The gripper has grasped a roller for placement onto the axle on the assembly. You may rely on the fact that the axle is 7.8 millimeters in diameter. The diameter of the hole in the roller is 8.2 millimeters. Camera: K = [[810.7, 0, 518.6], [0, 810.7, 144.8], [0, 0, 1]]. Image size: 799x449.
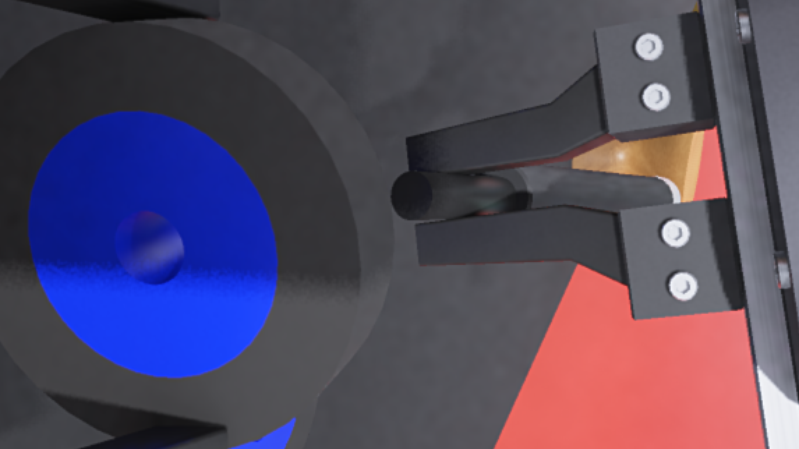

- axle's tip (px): (411,195)
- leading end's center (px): (205,220)
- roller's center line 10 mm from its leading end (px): (152,246)
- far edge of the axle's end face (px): (390,195)
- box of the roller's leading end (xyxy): [32, 17, 396, 404]
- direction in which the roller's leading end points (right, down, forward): [0.20, -0.19, 0.96]
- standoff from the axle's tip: 3.74 cm
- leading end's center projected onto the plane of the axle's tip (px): (388,216)
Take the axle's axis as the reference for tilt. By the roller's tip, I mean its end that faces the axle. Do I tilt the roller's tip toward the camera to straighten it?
Yes.
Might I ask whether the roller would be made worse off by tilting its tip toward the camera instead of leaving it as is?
No
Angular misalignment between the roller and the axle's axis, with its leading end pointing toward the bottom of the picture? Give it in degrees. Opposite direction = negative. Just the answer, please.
-15
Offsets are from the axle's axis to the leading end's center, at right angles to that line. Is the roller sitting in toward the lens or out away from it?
out
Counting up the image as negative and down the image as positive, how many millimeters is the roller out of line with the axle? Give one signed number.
+3.2 mm
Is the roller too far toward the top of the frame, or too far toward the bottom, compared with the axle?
Too far toward the bottom
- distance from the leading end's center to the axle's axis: 0.53 cm
